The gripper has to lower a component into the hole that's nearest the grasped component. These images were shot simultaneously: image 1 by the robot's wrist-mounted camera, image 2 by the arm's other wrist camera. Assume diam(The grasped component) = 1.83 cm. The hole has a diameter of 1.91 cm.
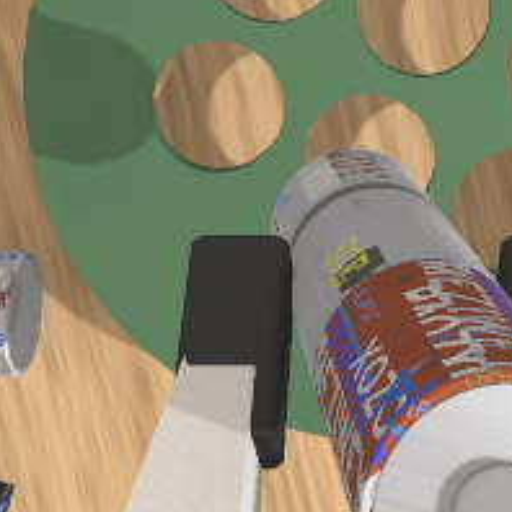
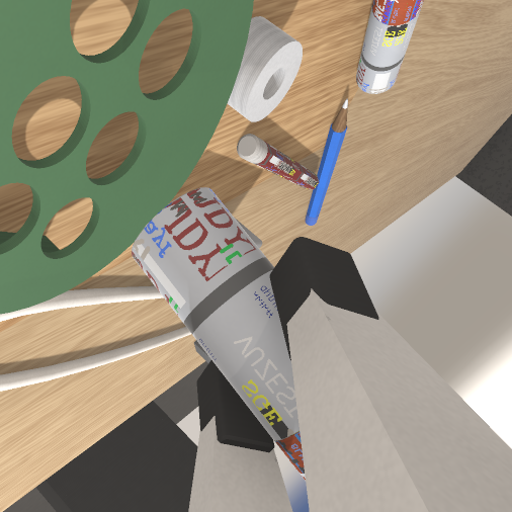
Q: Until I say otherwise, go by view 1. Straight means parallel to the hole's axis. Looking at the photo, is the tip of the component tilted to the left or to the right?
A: To the left.

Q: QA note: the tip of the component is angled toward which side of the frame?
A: Left

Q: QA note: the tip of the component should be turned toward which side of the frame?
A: Right

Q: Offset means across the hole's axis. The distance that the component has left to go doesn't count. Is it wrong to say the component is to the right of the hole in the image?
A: Yes

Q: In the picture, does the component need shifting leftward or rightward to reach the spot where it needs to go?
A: It needs shifting rightward.

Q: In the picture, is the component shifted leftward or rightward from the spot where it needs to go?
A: It's shifted leftward.
